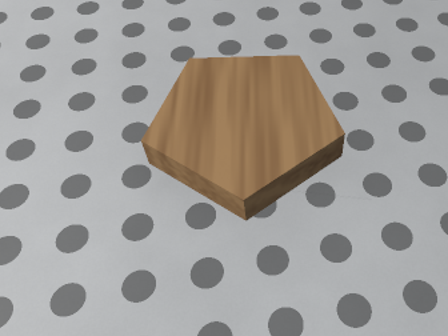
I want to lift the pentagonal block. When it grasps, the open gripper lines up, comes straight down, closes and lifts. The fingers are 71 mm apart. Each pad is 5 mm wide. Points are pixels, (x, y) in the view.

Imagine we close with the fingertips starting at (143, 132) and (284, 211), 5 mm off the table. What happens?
It's held firmly, and lifts cleanly.
